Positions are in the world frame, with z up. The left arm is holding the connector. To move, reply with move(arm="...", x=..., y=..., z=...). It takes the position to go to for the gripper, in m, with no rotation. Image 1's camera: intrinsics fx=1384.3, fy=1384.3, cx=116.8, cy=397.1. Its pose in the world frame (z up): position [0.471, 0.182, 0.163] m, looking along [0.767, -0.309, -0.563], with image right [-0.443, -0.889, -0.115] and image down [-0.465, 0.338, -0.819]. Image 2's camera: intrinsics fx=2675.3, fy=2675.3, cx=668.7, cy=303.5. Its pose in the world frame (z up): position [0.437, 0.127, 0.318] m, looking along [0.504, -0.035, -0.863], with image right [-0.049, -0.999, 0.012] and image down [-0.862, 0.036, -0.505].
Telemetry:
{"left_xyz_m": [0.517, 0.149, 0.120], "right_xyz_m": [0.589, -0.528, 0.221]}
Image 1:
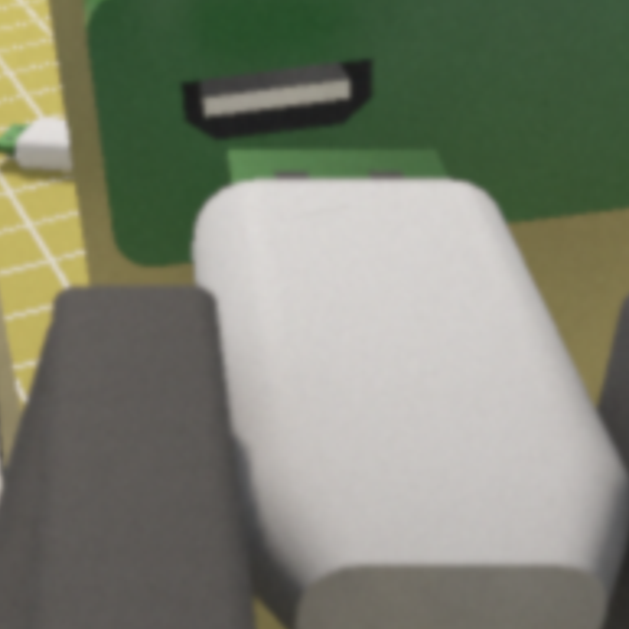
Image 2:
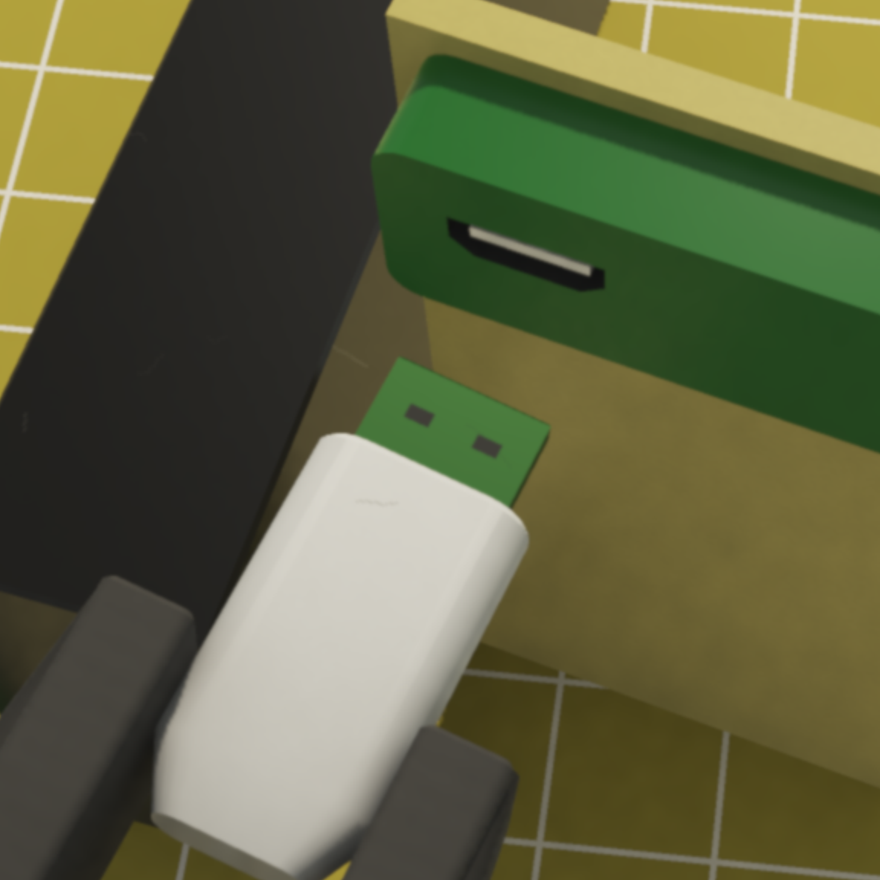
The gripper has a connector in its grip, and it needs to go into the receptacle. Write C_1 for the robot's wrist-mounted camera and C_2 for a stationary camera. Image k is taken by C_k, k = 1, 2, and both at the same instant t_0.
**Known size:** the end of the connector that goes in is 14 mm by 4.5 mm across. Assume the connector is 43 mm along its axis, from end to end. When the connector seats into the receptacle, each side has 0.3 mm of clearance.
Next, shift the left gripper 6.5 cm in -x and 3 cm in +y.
move(arm="left", x=0.452, y=0.179, z=0.120)

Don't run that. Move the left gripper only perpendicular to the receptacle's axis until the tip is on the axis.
move(arm="left", x=0.518, y=0.150, z=0.120)
